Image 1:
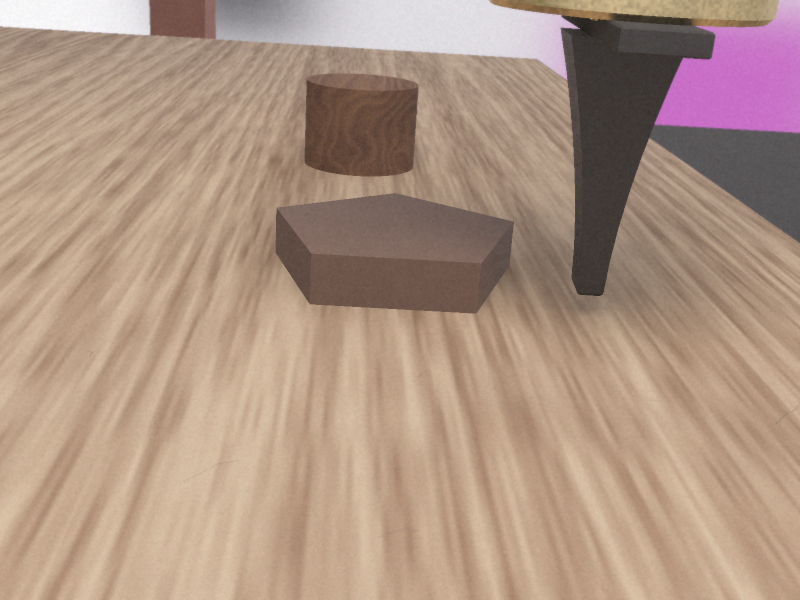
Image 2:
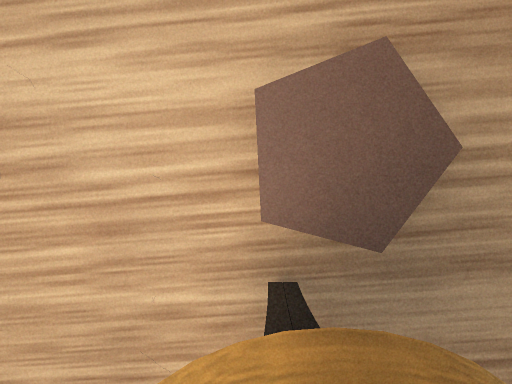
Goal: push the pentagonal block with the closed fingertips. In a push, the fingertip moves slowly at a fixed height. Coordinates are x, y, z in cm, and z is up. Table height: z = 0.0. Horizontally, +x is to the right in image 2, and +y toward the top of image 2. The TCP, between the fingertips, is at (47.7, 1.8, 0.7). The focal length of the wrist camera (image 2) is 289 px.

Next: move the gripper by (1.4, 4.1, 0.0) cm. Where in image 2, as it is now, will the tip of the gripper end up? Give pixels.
(317, 196)

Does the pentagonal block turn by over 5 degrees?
No.
